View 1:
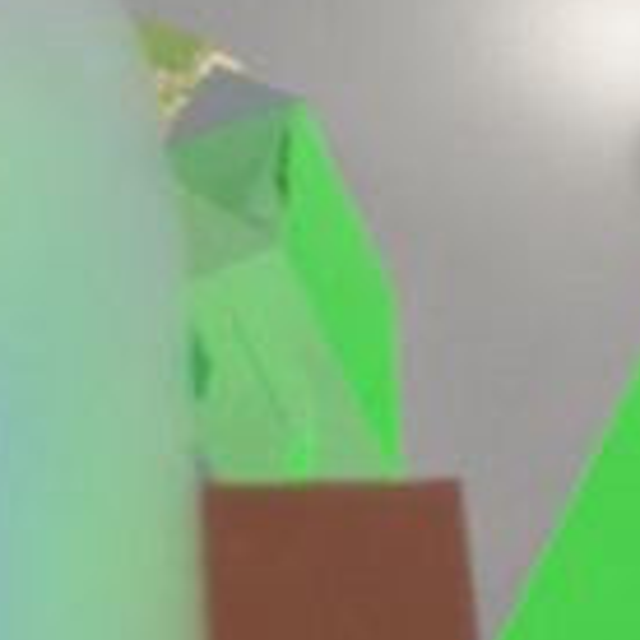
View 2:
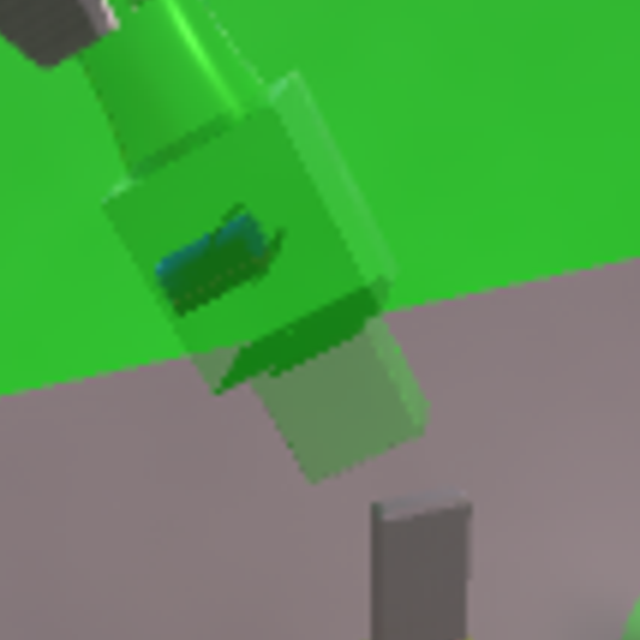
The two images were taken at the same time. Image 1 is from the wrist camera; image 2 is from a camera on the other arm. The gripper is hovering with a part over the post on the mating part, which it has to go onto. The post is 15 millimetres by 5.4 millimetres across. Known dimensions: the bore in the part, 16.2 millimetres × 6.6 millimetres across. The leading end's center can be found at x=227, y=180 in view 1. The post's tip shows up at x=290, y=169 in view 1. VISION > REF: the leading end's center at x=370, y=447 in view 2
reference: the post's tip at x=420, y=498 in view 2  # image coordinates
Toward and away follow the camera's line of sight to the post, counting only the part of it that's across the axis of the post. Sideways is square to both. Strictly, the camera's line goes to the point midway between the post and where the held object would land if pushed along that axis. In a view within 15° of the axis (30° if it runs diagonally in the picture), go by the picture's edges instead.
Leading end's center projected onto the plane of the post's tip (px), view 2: x=370, y=477
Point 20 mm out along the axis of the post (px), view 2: x=423, y=381
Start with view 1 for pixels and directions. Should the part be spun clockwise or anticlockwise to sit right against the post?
anticlockwise
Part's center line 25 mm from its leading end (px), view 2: x=292, y=305
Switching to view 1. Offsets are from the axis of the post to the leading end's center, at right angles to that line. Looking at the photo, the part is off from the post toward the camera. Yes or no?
Yes
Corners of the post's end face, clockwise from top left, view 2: x=378, y=501, x=455, y=485, x=463, y=495, x=385, y=512
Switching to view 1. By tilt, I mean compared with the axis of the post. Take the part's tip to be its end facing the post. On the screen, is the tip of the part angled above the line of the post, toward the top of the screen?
Yes
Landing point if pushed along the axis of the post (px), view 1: x=208, y=169
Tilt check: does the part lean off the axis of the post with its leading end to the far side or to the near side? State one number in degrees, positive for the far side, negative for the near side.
22
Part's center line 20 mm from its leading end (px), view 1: x=205, y=258
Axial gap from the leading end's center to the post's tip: 0.0054 m
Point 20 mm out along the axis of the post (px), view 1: x=378, y=213
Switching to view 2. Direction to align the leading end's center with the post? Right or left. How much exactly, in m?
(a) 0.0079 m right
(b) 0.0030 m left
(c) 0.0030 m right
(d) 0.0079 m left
a
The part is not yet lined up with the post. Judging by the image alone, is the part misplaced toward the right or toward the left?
Toward the left
